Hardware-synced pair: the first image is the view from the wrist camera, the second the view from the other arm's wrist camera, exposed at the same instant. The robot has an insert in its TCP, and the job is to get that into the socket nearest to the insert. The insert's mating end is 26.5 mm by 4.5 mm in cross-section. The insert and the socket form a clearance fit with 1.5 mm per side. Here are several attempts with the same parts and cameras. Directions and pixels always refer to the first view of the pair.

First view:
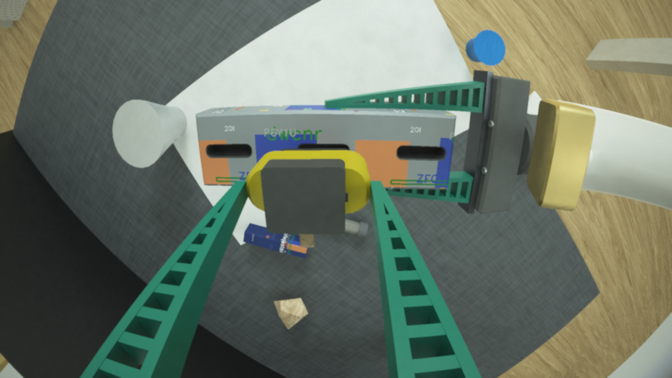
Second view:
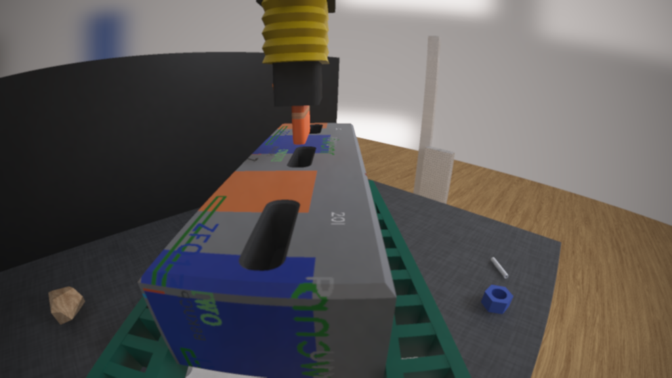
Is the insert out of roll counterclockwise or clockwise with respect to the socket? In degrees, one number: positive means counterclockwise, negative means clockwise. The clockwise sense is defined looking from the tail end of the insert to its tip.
1

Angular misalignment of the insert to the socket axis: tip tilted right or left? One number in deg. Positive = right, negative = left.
0

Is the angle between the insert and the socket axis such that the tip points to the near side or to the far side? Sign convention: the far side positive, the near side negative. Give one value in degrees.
0
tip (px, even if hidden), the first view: (316, 154)
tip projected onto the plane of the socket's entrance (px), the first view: (317, 151)

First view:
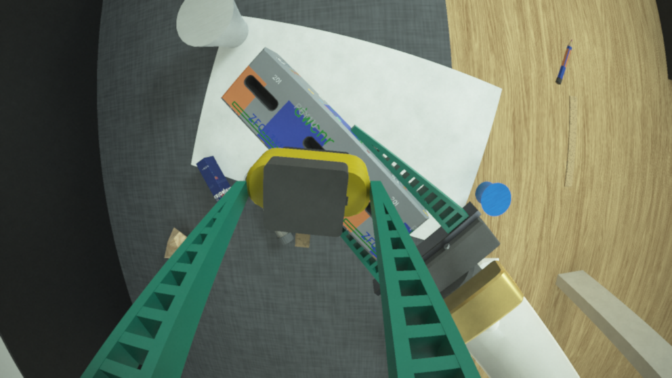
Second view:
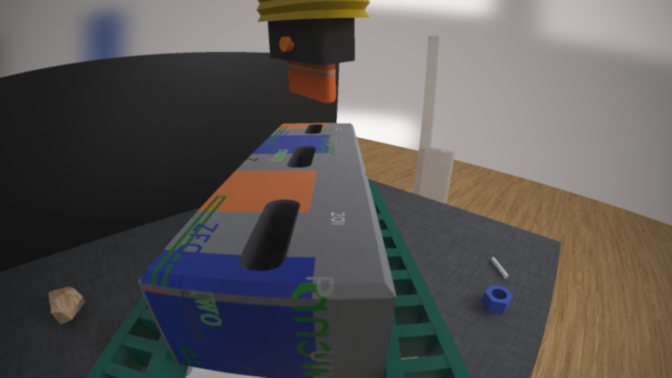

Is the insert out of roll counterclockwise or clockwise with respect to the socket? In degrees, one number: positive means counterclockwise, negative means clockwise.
40

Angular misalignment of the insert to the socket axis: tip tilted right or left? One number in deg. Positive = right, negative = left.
-7

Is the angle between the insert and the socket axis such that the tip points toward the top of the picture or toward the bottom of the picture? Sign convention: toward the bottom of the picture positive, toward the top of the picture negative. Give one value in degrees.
-8
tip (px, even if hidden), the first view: (317, 155)
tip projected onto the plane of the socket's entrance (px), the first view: (324, 150)

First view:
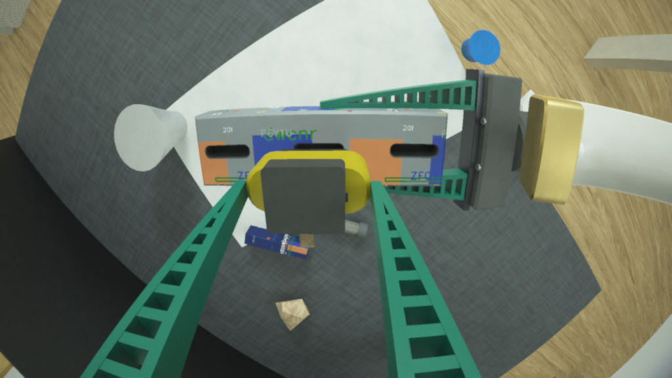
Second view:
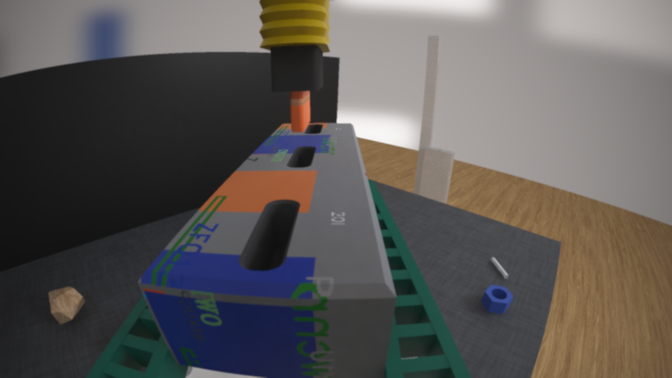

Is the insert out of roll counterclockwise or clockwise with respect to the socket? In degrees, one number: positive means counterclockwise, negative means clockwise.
0

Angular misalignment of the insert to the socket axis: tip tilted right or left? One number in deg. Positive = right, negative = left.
0

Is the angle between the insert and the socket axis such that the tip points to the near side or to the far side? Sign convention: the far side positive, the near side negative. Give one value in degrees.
0
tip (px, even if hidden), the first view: (316, 155)
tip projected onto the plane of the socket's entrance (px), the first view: (318, 150)

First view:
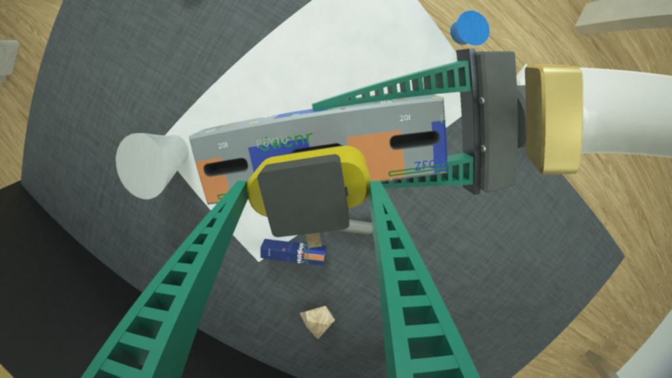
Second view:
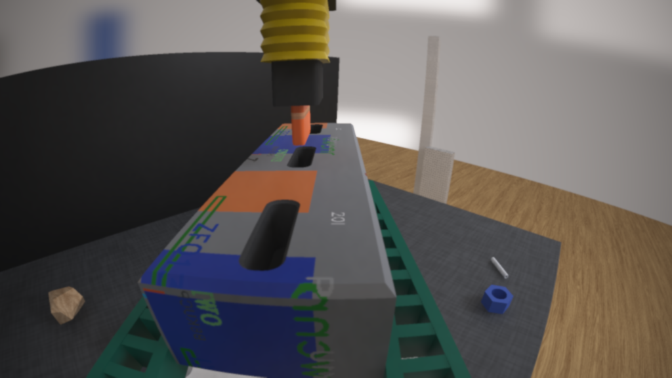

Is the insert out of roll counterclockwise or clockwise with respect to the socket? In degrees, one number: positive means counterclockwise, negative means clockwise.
0

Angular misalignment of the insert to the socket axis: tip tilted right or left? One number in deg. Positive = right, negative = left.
0

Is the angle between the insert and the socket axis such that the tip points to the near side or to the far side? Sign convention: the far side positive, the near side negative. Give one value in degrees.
0
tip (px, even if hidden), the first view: (315, 156)
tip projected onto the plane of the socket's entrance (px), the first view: (316, 153)

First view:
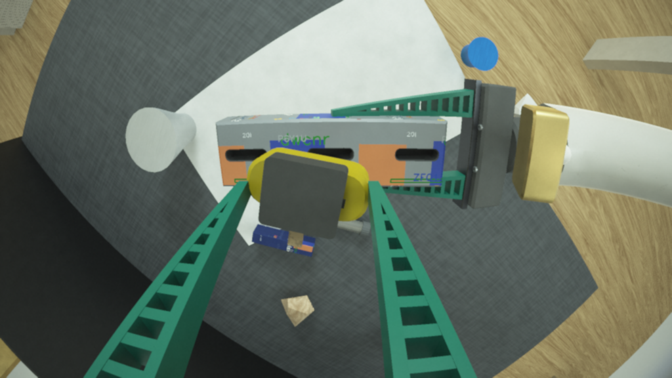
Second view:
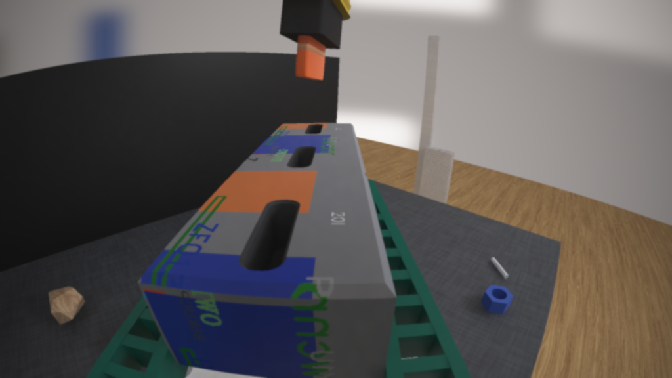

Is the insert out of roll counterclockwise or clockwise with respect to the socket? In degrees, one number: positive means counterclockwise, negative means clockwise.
-11

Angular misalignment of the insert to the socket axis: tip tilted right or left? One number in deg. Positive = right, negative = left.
5

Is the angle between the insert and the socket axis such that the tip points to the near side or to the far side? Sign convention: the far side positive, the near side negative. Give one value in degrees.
4
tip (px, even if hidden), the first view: (322, 163)
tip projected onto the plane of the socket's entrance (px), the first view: (325, 149)
